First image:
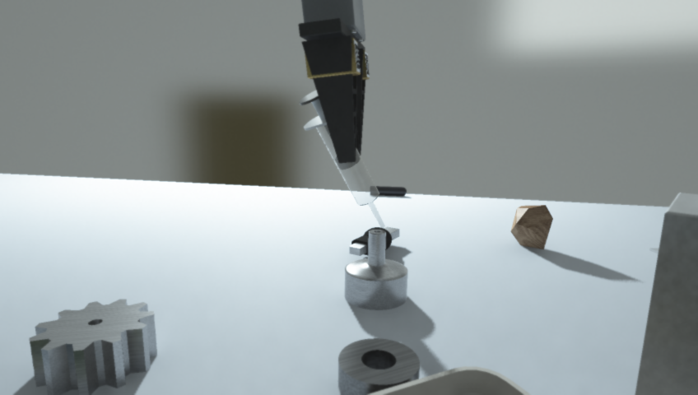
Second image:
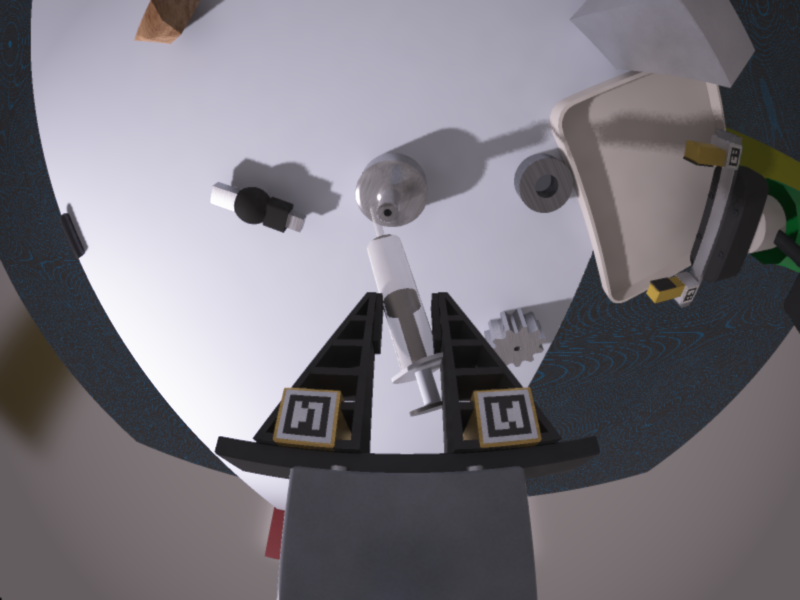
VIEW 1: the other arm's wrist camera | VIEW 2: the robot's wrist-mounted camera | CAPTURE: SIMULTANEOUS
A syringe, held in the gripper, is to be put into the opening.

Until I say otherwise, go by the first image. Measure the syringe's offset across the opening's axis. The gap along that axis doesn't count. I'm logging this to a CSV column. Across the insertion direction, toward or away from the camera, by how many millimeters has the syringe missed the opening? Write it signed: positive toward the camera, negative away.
-6.9
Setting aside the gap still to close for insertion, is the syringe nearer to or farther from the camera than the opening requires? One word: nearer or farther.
farther
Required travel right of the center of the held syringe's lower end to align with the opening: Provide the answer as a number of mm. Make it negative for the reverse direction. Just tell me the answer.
-3.6
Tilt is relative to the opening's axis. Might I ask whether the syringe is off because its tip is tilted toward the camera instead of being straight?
No
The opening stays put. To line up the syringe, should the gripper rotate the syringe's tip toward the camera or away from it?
Rotate the tip 18° toward the camera.
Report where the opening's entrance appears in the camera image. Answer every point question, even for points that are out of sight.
(377, 231)
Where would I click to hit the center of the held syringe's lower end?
(383, 226)
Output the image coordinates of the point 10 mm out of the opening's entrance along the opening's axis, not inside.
(377, 216)
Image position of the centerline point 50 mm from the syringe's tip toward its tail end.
(349, 163)
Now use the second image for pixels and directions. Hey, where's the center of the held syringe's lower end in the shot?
(372, 208)
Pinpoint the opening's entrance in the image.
(387, 212)
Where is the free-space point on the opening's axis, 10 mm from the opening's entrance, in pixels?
(386, 221)
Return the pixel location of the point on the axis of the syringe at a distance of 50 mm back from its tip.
(399, 296)
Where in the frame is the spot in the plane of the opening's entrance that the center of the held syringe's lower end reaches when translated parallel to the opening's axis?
(373, 206)
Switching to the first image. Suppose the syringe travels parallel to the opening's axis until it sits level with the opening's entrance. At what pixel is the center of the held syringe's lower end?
(382, 228)
